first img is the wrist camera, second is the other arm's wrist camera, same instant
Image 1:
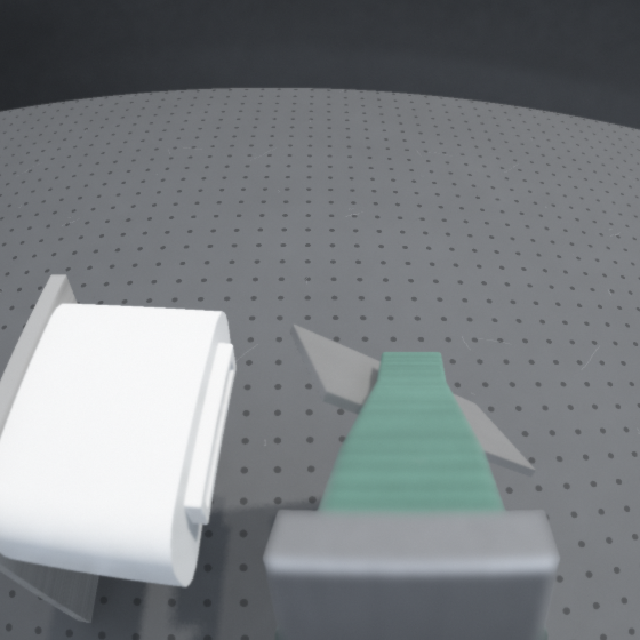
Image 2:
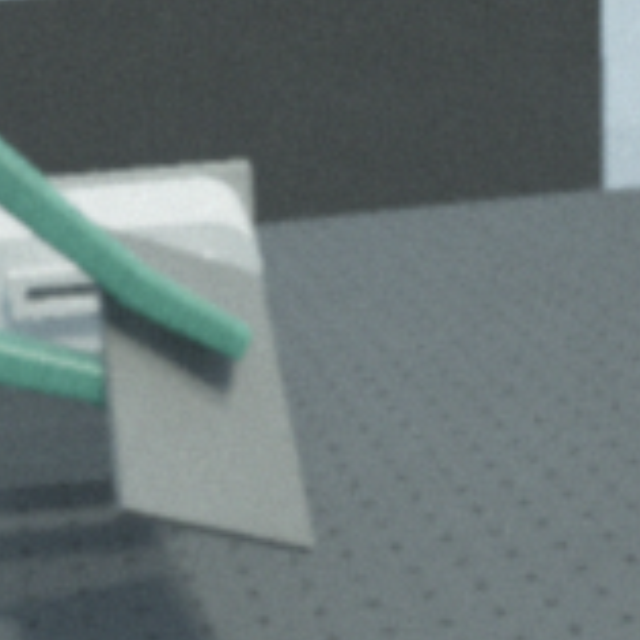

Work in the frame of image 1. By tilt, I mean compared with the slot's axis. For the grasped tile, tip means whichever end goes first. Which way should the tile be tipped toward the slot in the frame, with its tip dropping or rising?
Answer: dropping
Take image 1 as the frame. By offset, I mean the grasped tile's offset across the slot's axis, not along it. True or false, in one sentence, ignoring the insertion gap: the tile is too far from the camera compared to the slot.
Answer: False, it is not too far from the camera.
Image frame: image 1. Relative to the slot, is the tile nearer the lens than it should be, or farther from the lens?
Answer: Nearer
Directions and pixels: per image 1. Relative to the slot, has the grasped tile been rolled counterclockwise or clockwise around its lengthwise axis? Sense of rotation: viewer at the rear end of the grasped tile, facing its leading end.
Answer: clockwise
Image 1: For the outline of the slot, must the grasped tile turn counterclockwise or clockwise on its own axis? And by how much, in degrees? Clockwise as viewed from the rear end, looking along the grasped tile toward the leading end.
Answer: 31° counterclockwise
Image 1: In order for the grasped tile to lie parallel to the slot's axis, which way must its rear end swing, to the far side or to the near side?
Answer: near side
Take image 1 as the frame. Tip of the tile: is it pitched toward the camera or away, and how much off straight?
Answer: Toward, 27°
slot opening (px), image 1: (219, 429)
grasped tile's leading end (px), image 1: (305, 357)
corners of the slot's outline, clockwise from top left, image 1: (231, 361), (233, 370), (207, 506), (205, 500)
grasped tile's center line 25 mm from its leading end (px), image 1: (384, 389)
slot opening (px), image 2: (112, 289)
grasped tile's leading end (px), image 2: (176, 251)
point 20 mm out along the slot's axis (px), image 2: (111, 313)
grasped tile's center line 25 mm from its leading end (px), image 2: (189, 337)
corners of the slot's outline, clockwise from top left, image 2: (23, 288), (200, 273), (201, 289), (25, 305)
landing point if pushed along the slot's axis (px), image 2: (173, 228)
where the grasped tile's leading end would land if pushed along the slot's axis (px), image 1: (223, 351)
